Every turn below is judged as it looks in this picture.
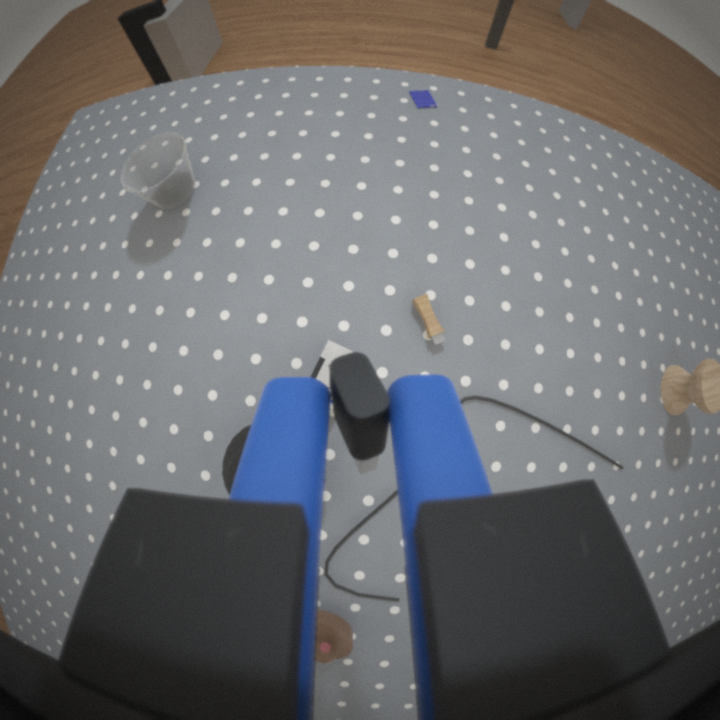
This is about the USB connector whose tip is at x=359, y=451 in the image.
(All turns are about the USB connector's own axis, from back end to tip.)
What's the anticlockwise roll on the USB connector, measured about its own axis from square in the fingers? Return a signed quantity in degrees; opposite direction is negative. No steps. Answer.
+22

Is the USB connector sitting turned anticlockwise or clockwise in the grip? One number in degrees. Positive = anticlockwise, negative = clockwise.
+22
